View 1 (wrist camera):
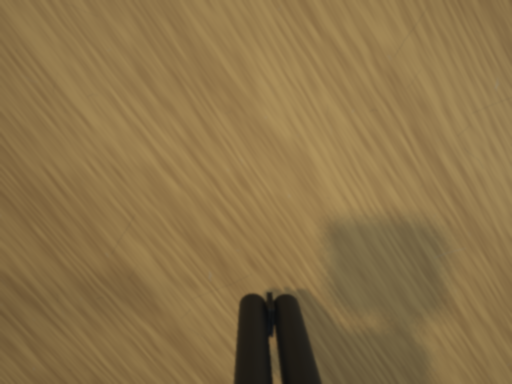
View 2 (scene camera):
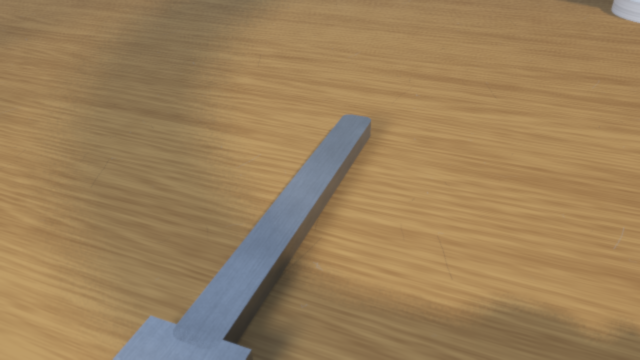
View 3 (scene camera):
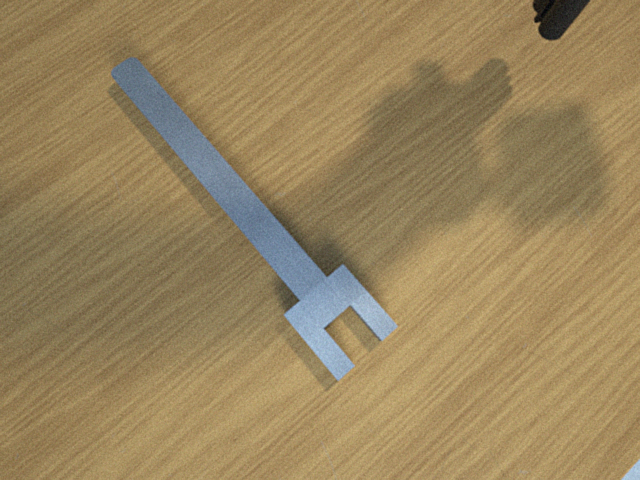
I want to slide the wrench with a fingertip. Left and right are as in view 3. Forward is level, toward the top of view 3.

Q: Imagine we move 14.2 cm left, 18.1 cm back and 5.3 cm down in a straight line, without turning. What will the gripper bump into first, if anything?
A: The table
